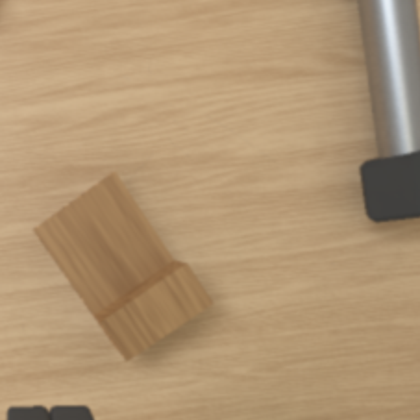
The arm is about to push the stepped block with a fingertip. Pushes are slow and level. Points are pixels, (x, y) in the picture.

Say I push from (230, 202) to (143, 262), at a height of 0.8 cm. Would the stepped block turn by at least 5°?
No.

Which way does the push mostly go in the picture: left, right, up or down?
left
